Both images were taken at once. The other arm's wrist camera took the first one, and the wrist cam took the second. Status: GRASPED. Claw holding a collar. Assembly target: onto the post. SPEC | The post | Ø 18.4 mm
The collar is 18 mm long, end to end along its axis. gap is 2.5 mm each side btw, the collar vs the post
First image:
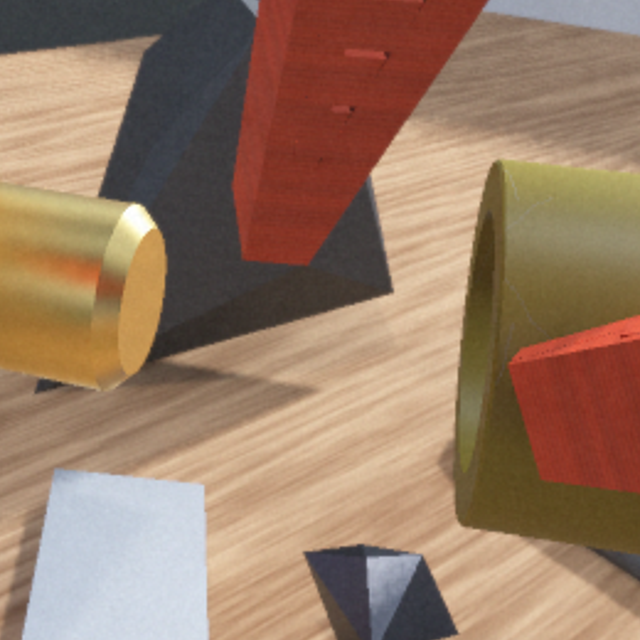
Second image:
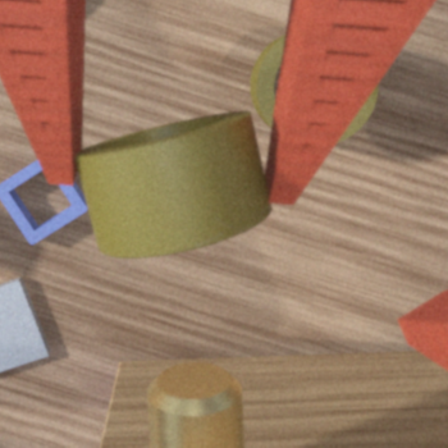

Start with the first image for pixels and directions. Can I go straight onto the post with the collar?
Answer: Not yet. Tilt the collar's rear end 3° toward the bottom of the picture and 10° to the near side, pivoting on its leading end. Shift the collar 2 mm toward the bottom of the picture. Then push it straight on.
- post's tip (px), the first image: (142, 301)
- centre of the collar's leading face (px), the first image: (476, 340)
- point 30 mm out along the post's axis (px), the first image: (461, 362)
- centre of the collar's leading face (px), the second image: (184, 226)
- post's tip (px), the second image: (193, 379)
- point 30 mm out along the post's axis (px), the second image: (185, 228)
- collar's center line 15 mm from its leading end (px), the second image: (165, 147)
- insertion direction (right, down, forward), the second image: [0.06, 0.99, 0.11]
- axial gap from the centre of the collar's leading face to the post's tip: 31 mm
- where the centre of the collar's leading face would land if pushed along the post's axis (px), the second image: (193, 385)
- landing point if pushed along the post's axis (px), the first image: (144, 278)
